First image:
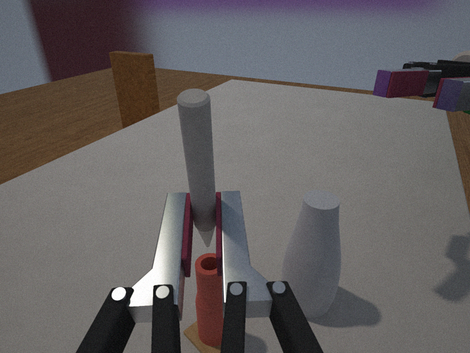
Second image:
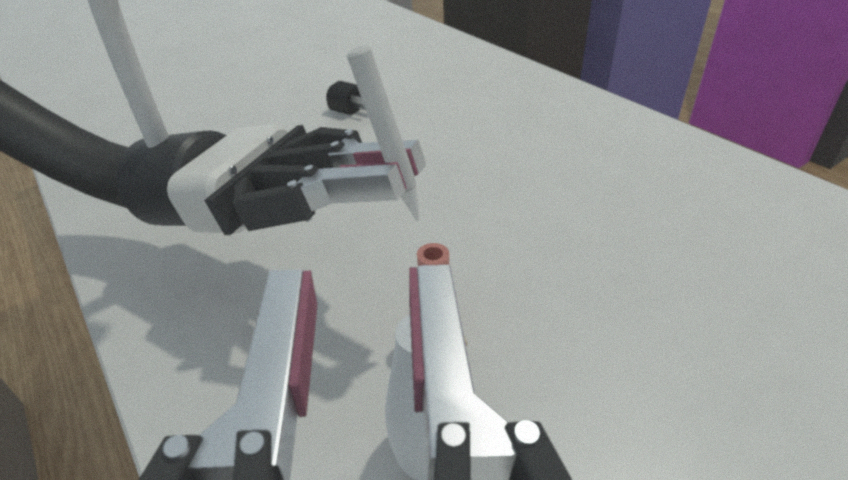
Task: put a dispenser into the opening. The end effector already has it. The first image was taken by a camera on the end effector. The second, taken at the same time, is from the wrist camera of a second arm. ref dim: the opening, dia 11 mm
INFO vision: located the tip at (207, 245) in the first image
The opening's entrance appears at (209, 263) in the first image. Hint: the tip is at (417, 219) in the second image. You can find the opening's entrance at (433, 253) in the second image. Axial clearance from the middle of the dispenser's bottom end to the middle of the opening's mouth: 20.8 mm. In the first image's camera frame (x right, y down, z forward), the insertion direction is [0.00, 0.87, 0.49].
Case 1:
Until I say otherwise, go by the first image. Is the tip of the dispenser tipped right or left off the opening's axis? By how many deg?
1.2° right
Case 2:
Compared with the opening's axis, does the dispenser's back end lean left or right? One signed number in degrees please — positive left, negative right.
+1.2
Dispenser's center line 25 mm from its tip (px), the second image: (403, 178)
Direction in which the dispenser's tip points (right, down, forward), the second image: [0.29, 0.80, 0.52]
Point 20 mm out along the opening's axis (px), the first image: (208, 237)
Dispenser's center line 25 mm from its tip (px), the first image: (205, 216)
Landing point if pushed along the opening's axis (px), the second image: (419, 249)
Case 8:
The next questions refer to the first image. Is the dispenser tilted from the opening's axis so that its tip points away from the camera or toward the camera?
Away
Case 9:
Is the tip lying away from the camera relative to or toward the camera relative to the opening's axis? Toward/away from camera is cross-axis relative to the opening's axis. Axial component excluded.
Toward
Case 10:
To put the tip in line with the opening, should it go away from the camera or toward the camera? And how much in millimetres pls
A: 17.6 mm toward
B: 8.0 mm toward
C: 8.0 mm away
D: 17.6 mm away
C
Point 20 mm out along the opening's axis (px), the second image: (431, 224)
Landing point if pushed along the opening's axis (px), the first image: (209, 273)
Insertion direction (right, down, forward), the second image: [0.05, 0.76, 0.64]
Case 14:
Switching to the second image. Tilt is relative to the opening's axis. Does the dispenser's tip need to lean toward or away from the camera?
It needs to lean away from the camera.
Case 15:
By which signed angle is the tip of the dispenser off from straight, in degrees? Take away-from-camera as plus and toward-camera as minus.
-7.2°
